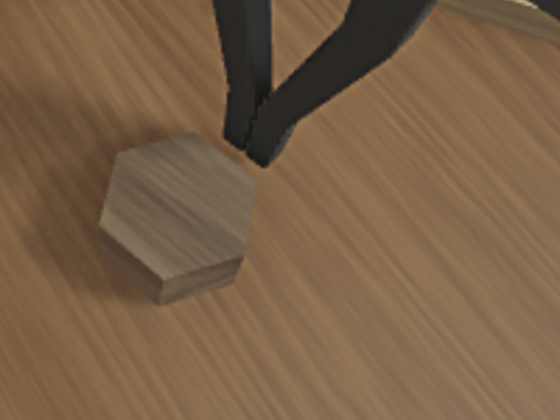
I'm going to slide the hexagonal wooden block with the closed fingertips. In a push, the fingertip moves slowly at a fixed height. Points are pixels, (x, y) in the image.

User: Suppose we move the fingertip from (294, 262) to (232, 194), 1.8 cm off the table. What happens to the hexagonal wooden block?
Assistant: It slides, and turns counterclockwise by about 30° (seen from above).
